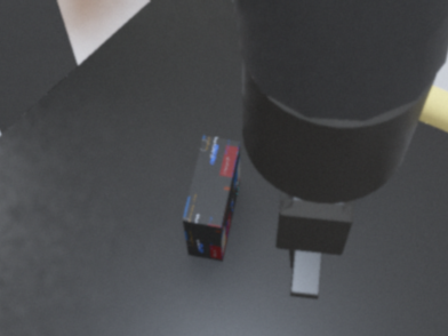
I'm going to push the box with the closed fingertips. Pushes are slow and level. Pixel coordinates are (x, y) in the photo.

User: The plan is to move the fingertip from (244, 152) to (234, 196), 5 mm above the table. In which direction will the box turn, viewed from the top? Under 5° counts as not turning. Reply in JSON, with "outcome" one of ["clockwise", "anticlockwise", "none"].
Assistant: {"outcome": "clockwise"}
